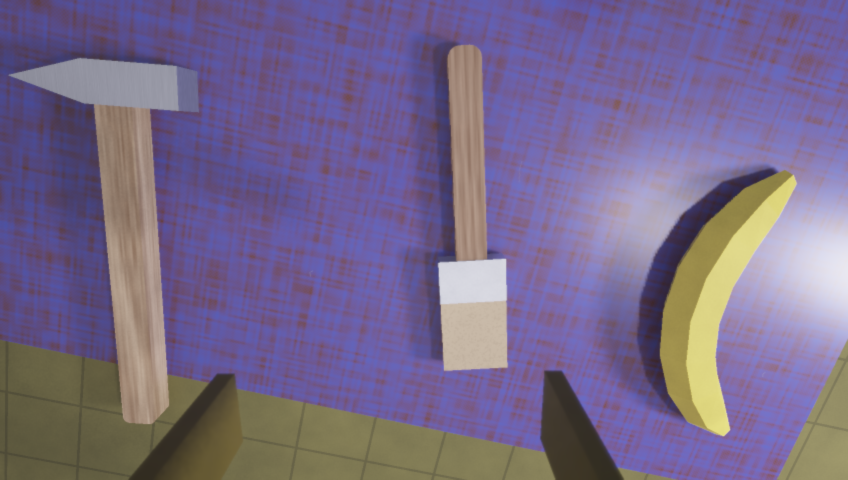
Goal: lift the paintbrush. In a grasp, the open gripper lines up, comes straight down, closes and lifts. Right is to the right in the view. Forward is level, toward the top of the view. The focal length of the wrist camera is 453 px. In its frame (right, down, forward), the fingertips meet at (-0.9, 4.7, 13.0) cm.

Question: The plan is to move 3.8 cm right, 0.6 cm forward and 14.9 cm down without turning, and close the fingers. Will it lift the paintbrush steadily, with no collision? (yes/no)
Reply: yes

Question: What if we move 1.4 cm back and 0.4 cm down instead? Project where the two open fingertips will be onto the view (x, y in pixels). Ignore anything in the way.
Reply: (250, 440) and (535, 438)

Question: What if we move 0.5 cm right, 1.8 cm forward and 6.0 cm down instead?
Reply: (305, 277) and (518, 275)
